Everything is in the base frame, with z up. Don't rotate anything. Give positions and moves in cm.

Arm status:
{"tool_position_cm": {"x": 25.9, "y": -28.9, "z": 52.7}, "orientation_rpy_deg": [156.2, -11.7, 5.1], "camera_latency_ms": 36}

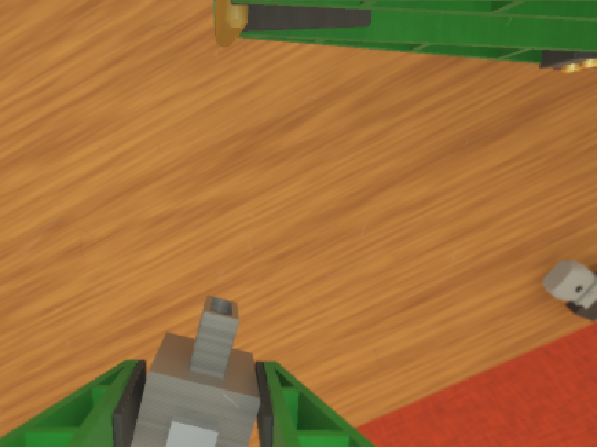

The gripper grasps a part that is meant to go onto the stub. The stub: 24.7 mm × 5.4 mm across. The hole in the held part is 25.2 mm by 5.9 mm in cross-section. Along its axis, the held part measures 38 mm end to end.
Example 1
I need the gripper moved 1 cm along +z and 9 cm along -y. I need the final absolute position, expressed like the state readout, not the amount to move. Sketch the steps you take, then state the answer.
Now at {"x": 25.9, "y": -28.9, "z": 52.7}
Move by {"x": 0.0, "y": -9.0, "z": 1.0}
x: 25.9 + 0.0 = 25.9
y: -28.9 - 9.0 = -37.9
z: 52.7 + 1.0 = 53.7
Answer: {"x": 25.9, "y": -37.9, "z": 53.7}
